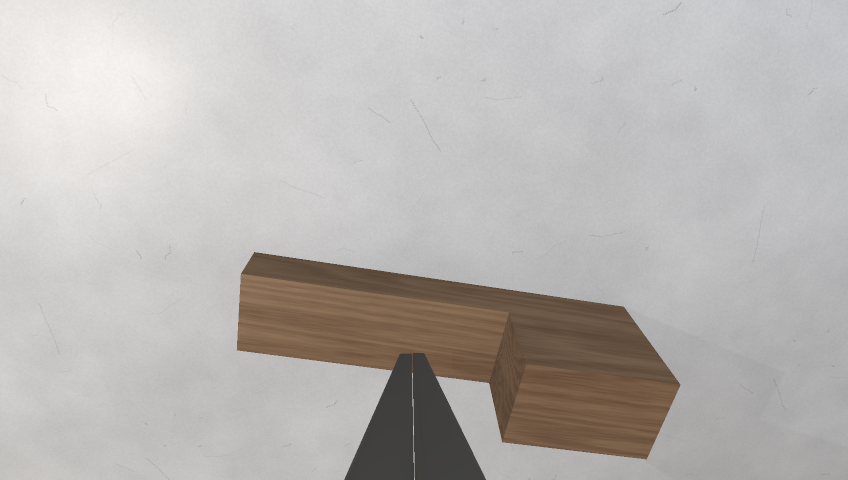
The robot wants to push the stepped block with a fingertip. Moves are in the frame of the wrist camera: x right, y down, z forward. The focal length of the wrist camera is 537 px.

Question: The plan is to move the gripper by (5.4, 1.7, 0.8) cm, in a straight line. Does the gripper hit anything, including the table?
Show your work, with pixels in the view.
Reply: Path of the gripper's tip: (412, 360) to (564, 404)
Height above the table: 3.2 cm to 3.3 cm
After 2.5 cm, a finger hits the stepped block at (508, 423).
Answer: Yes
